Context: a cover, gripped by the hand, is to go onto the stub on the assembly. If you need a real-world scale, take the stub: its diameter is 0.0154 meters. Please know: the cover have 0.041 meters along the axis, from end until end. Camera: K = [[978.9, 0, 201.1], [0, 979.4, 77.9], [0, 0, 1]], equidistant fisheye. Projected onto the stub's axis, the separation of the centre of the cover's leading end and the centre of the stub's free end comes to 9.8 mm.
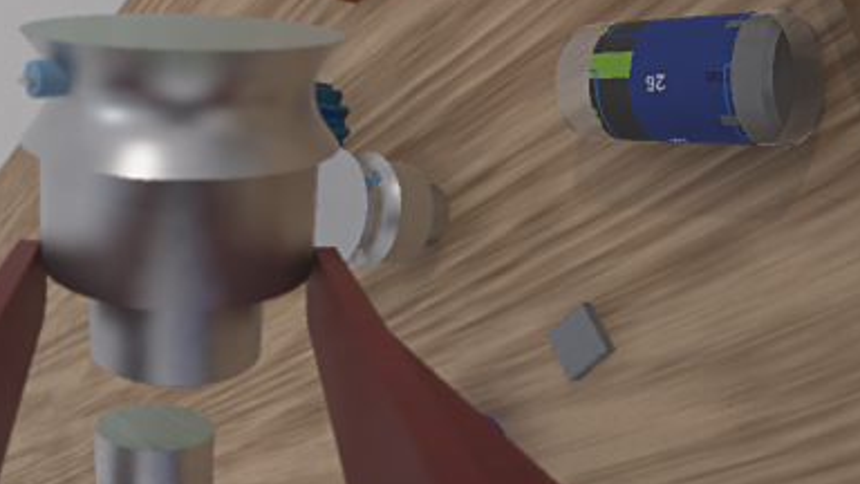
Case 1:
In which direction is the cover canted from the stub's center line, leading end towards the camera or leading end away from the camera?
Away
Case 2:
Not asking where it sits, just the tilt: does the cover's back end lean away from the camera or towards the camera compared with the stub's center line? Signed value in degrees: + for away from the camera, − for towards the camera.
-6
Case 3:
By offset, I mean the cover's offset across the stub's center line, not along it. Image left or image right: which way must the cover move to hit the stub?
Image left
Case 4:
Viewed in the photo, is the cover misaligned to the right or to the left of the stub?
Right
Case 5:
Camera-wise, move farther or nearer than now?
Nearer
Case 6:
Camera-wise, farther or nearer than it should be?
Farther
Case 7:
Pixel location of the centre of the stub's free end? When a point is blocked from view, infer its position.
(155,426)
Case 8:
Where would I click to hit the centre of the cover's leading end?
(175,350)
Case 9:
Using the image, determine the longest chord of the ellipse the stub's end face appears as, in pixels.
119 px
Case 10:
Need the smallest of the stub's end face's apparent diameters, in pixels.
47 px
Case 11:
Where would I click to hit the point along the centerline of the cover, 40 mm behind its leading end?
(182,37)
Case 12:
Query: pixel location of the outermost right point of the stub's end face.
(214,426)
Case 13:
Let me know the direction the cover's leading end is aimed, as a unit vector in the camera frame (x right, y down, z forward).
[-0.03, 0.99, 0.16]
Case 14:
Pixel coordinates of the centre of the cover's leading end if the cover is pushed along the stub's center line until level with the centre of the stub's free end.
(174,419)
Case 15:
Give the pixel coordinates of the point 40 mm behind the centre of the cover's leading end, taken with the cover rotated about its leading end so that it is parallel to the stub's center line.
(181,35)
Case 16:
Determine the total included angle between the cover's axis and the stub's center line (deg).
6°
